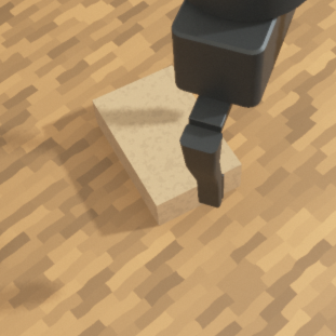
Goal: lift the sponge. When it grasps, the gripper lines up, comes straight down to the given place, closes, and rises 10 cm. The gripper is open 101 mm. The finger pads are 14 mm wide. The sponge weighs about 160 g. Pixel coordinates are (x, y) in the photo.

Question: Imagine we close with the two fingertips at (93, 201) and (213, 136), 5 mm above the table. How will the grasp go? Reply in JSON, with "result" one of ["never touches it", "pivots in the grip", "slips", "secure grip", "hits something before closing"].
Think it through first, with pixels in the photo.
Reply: Way in: clear.
The fingers overlap it by 23 mm from their tips.
Width at the pads: 67 mm
Once gripped, the pads press on it head-on.
Weight: about 160 g
Center of mass: (165, 142), 10 mm horizontally from the middle of where it's gripped
The pads can hold that.
Answer: {"result": "secure grip"}
